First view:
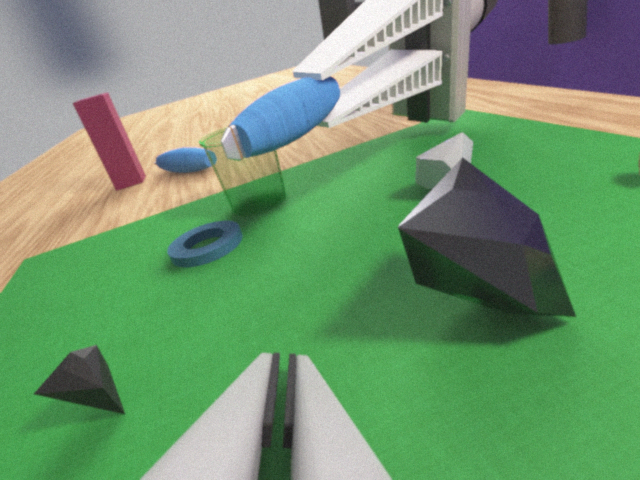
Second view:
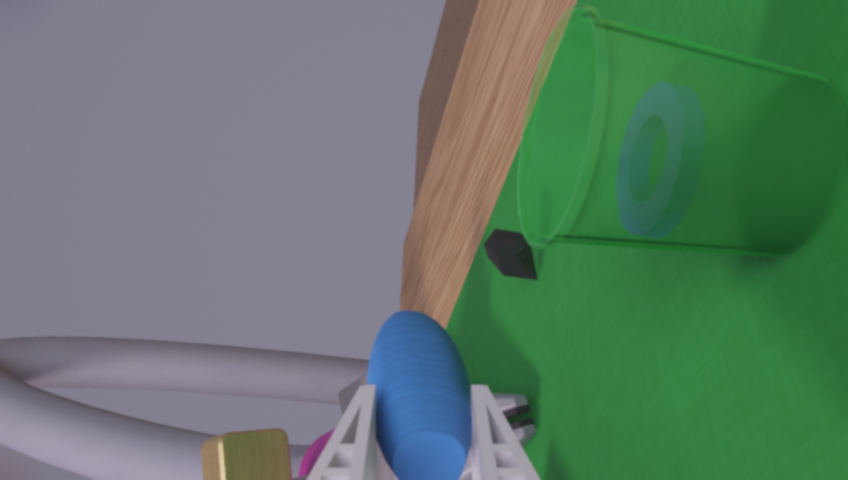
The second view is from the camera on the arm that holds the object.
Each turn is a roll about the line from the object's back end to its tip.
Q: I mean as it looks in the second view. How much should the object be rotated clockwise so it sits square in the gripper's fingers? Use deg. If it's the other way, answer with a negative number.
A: -9

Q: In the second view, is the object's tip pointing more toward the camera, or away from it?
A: away

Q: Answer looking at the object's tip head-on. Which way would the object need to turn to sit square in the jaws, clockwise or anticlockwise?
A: clockwise
